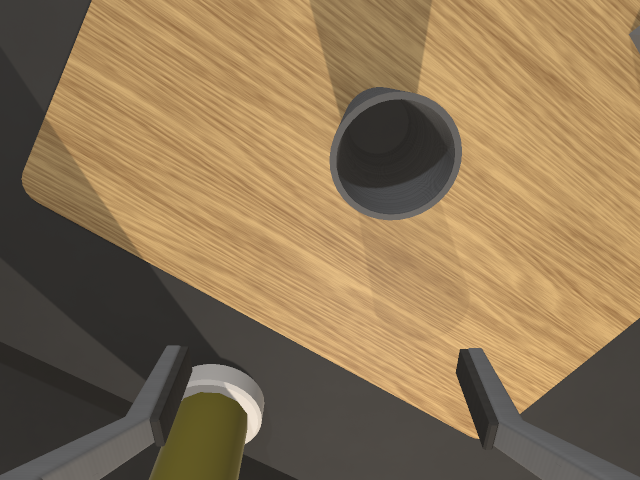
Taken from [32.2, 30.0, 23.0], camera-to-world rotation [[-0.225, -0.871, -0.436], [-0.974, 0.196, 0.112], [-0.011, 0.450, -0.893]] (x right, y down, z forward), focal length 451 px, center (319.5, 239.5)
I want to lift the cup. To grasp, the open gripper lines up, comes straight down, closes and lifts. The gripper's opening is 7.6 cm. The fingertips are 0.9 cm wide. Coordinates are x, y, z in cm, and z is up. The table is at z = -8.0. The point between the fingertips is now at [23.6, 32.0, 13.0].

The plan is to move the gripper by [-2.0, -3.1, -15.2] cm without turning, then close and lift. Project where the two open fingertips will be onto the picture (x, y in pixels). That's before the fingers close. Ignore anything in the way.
[319, 201] and [446, 202]

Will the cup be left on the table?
Yes.

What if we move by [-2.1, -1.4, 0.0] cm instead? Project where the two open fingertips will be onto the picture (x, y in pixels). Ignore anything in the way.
[259, 402] and [511, 405]

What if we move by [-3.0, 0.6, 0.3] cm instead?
[203, 440] and [448, 442]

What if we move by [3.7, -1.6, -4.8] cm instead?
[234, 173] and [457, 174]

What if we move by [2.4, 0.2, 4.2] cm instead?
[72, 420] and [494, 424]

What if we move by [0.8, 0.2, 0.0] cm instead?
[173, 337] and [446, 339]

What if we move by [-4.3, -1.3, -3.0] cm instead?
[282, 383] and [480, 385]
